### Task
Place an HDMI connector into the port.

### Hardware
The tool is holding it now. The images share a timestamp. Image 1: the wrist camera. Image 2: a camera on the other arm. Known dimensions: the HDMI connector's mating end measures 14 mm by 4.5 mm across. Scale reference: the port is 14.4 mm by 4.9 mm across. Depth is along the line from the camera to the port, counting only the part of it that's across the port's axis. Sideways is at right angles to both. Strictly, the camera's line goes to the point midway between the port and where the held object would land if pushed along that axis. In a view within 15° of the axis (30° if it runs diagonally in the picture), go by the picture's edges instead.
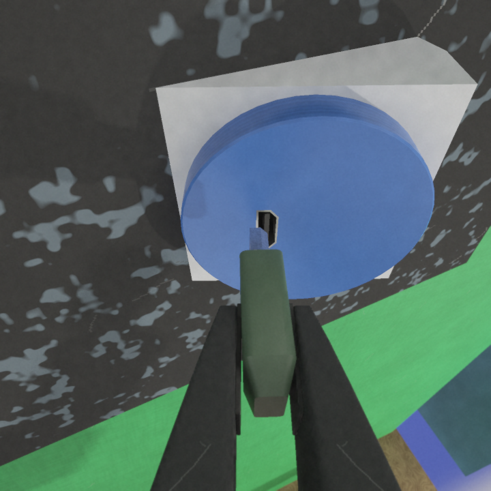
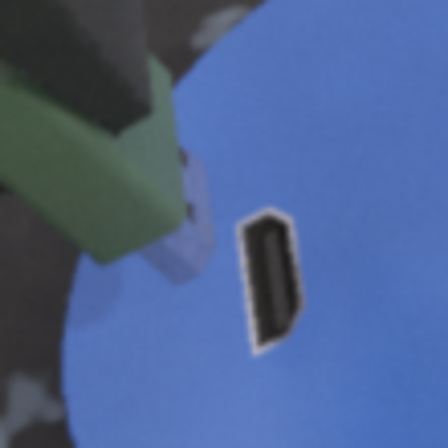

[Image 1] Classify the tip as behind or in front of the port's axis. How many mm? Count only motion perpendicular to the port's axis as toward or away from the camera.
In front, 3.2 mm

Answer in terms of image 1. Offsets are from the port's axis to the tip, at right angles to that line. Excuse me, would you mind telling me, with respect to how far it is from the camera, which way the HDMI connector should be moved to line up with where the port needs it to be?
Farther from the camera

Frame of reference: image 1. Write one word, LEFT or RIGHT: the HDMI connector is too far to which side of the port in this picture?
LEFT

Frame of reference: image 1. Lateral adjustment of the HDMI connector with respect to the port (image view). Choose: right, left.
Right

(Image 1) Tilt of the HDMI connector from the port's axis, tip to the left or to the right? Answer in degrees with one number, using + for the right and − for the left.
-1.4

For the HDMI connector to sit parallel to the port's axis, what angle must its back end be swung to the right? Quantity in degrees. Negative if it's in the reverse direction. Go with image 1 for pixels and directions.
-1.4
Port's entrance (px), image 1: (266, 230)
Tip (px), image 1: (257, 245)
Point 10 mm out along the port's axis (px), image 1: (268, 257)
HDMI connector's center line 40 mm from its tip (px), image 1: (269, 404)
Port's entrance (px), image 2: (271, 275)
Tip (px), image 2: (191, 218)
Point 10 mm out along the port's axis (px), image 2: (210, 221)
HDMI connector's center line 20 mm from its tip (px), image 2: (65, 104)
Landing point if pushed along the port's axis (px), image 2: (242, 262)
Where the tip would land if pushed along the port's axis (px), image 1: (256, 222)

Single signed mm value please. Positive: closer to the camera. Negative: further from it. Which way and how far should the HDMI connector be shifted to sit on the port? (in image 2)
4.1

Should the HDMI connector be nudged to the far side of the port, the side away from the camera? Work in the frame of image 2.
No
